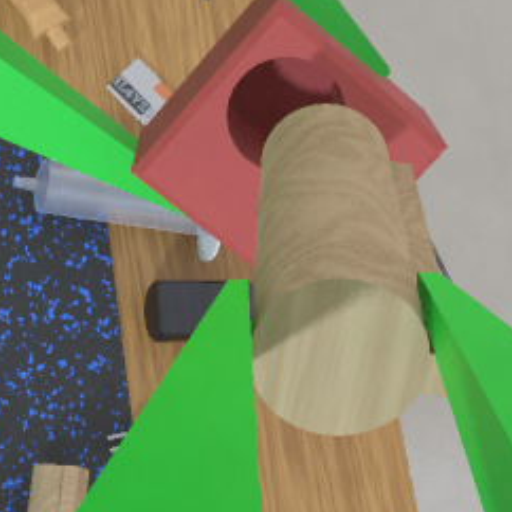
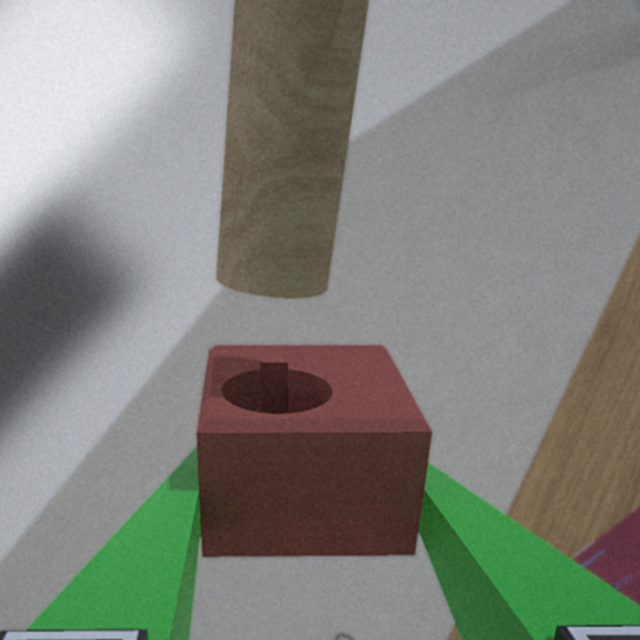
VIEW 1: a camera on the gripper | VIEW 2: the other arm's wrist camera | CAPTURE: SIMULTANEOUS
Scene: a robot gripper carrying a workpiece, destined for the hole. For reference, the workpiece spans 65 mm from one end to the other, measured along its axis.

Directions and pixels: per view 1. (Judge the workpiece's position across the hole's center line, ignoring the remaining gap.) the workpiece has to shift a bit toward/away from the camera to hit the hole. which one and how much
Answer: toward, 4.7 mm
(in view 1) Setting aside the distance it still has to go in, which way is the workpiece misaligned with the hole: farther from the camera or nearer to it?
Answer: Farther
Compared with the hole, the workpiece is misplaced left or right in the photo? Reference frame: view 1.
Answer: Right
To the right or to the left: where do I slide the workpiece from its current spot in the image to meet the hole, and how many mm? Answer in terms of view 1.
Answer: To the left, 4.7 mm
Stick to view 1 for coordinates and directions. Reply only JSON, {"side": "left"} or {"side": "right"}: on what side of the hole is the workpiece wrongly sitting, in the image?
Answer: {"side": "right"}
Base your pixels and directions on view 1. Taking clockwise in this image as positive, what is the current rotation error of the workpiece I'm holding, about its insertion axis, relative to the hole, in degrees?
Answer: -30°
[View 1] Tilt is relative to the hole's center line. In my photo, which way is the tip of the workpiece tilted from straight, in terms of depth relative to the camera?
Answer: Toward the camera
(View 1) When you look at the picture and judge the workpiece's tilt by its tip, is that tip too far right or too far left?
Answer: The tip is too far right.
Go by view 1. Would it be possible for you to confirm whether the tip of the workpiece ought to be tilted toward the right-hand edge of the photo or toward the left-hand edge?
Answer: It ought to be tilted toward the left-hand edge.
